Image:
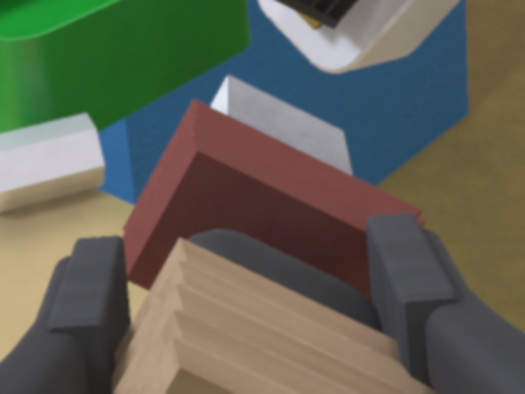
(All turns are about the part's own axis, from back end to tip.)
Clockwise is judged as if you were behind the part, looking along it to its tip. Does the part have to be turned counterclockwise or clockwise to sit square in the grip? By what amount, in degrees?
counterclockwise, 31.9°

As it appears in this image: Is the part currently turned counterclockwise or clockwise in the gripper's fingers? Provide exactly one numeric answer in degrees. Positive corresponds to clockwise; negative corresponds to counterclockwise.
31.9

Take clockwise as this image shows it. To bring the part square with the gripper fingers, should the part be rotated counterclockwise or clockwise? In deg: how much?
counterclockwise, 31.9°
